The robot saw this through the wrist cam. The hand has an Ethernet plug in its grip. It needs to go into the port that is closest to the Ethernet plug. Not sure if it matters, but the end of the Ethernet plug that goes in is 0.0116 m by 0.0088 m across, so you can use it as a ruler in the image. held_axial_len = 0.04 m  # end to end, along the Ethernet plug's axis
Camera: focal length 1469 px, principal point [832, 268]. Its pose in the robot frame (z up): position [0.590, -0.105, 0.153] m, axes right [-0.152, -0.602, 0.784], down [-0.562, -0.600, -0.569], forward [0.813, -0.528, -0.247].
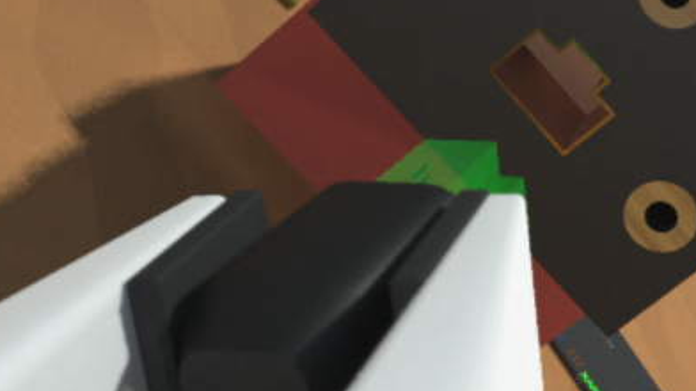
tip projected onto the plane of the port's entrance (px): [551, 91]
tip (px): [469, 200]
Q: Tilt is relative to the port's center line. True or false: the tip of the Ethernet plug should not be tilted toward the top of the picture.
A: True
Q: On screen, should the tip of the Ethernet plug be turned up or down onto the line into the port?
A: down
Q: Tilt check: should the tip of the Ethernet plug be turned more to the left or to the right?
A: left
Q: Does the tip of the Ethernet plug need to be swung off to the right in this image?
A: No.
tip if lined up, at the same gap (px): [469, 201]
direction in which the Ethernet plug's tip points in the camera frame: [0.14, -0.40, 0.91]
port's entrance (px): [551, 92]
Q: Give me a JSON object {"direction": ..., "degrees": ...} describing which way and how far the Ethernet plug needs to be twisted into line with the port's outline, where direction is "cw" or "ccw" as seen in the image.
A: {"direction": "ccw", "degrees": 38}
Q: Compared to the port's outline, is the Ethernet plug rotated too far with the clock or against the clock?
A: with
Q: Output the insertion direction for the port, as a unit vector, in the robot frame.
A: [0.96, -0.28, 0.00]
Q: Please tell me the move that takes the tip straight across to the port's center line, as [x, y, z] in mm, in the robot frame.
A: [0.0, -0.1, 0.0]
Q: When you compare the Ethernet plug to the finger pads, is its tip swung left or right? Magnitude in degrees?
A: 7° right
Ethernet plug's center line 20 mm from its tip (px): [377, 291]
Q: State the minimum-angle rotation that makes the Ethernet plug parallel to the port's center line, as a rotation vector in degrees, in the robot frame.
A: [2, 6, 3]
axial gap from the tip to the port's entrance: 0.038 m
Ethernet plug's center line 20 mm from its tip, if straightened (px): [405, 284]
